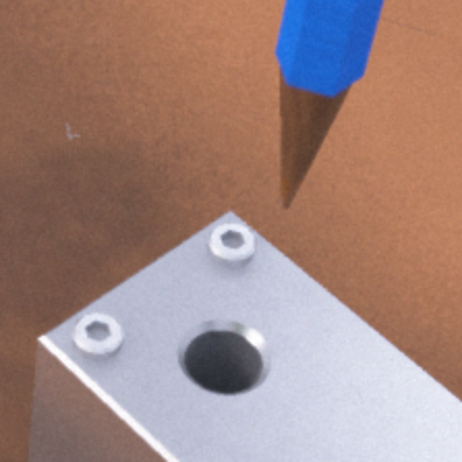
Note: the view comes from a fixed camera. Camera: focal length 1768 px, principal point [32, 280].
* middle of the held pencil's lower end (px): [285, 205]
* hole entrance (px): [224, 356]
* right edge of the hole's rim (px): [263, 365]
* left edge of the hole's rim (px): [185, 347]
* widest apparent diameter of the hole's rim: 80 px
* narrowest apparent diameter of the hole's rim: 62 px
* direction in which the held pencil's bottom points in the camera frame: [-0.05, 0.63, 0.77]
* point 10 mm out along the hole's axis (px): [234, 309]
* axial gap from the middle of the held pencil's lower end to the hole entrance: 33.5 mm
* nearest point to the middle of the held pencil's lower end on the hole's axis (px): [262, 185]
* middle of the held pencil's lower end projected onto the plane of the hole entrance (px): [244, 376]
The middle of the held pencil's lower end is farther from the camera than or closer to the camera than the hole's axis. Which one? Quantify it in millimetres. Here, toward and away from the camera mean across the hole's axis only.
2.4 mm closer
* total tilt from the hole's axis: 0°
